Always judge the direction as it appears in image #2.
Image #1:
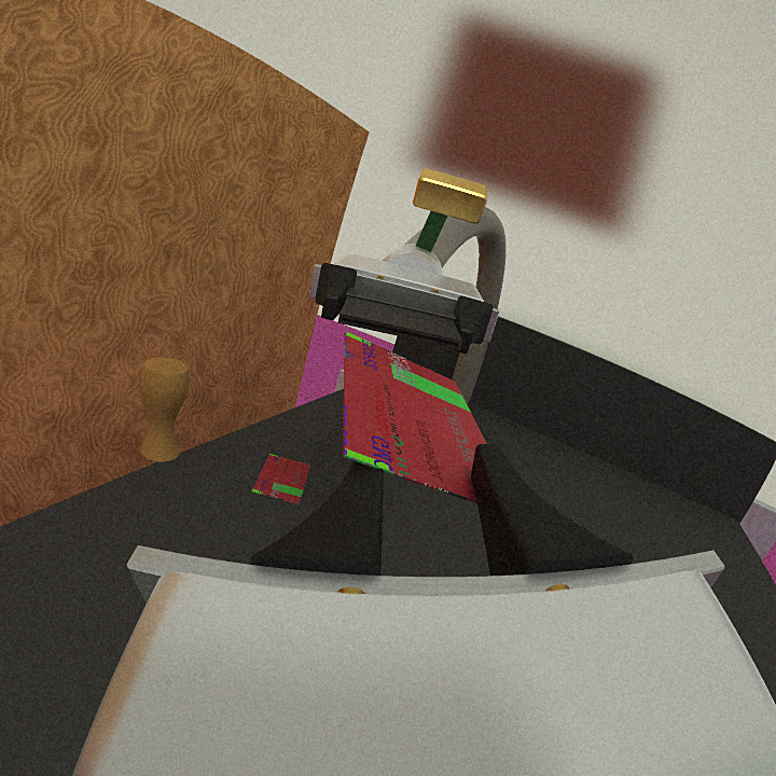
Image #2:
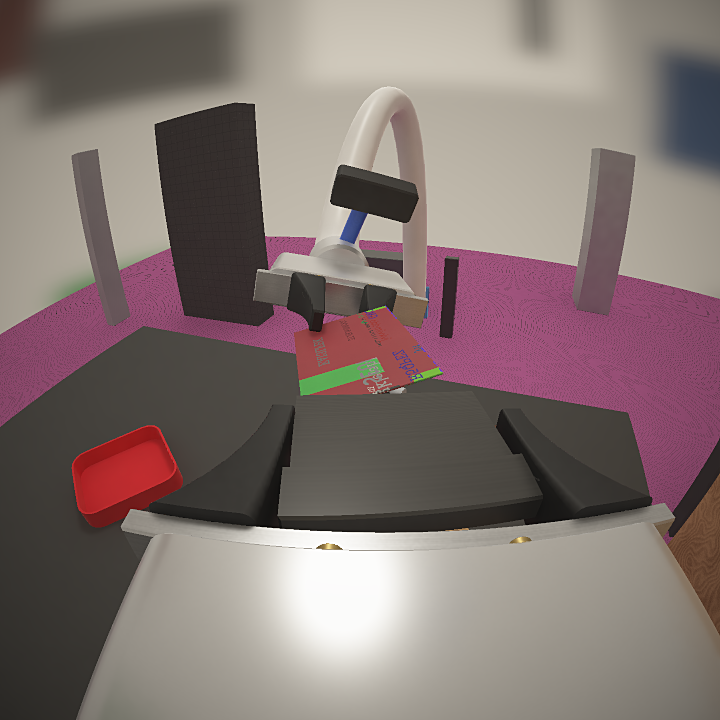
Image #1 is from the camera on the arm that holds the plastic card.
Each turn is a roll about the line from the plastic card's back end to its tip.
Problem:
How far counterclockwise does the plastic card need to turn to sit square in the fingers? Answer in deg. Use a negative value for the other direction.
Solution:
-25
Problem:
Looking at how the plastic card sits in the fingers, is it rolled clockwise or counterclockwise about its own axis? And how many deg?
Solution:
counterclockwise, 25°
